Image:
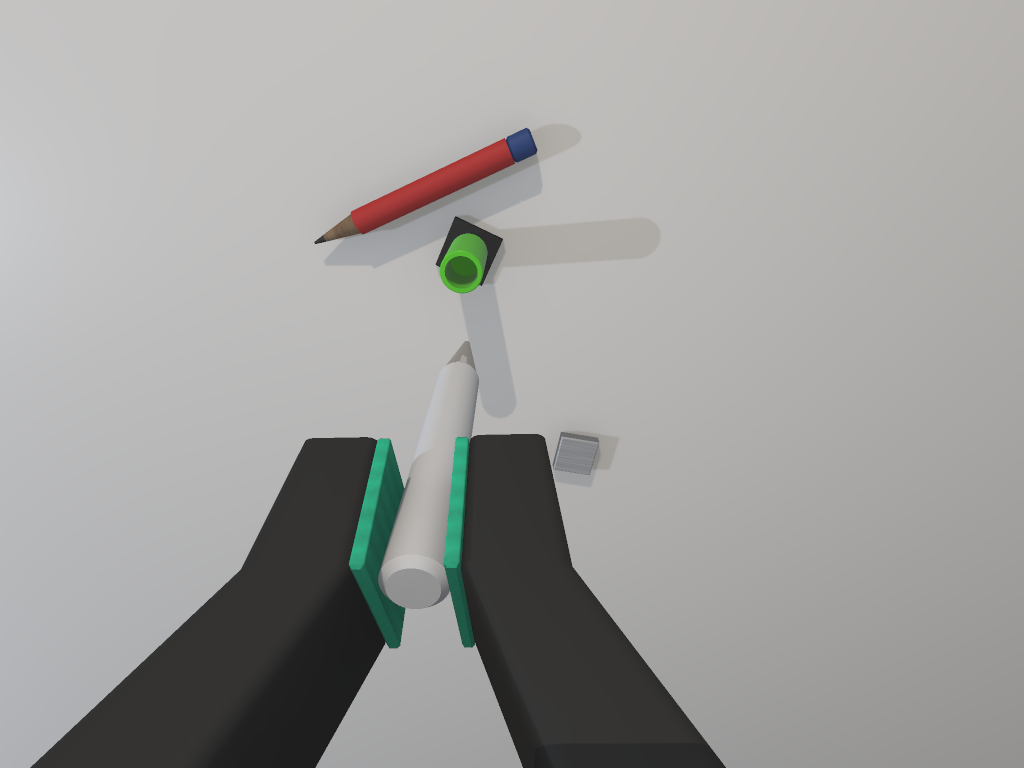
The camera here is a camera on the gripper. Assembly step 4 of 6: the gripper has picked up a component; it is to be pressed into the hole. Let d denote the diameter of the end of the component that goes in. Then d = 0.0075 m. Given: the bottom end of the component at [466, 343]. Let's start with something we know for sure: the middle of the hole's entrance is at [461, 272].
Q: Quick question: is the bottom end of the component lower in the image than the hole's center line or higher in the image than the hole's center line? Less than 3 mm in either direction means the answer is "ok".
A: Higher
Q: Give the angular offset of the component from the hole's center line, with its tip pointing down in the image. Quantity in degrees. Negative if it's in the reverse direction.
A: 0.0
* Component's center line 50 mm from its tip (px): [439, 469]
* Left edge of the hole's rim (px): [444, 272]
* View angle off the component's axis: 22.3 degrees
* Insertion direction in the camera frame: [0.01, -0.44, 0.90]
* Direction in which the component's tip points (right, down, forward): [0.00, -0.44, 0.90]
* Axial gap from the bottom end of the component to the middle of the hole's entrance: 86 mm
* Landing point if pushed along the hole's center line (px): [486, 258]
